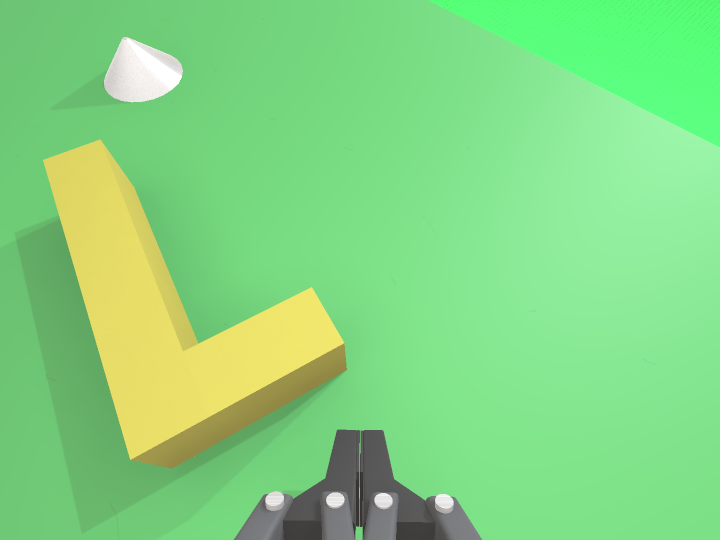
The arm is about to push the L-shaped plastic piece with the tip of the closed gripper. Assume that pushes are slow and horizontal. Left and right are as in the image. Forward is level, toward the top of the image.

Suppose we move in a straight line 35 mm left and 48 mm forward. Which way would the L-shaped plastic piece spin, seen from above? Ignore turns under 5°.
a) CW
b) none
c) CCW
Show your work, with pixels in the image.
The push goes from (359, 455) to (266, 319).
In the image, it goes mostly up.
The center of mass is at (166, 305). Projected to the push's height, it's at (163, 301).
The push's line passes right of the center of mass.
Pushing up, right of the center of mass, turns it counterclockwise.
Answer: c
